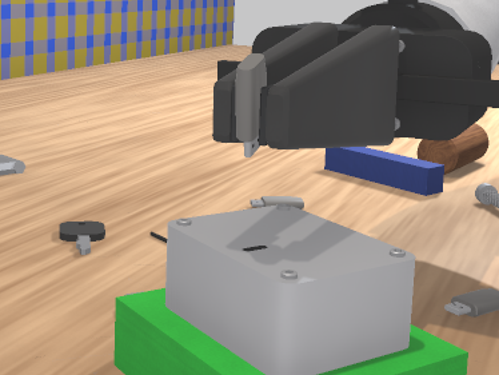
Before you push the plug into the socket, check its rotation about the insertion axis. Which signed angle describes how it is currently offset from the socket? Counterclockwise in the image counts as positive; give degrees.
+30°
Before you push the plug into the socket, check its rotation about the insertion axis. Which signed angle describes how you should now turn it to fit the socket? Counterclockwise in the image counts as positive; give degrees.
-30°
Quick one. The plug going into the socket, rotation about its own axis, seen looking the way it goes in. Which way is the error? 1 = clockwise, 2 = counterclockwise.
2
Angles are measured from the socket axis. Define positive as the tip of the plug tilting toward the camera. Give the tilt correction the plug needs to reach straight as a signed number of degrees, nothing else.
20
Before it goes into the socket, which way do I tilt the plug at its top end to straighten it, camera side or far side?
Far side
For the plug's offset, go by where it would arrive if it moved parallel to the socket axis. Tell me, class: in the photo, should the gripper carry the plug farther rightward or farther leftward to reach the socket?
It should carry it farther rightward.
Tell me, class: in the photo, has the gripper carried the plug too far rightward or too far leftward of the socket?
It has carried it too far leftward.
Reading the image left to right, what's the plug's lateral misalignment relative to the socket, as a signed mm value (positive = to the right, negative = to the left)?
-2.3 mm
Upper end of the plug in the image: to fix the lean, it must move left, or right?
right
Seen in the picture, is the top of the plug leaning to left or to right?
left
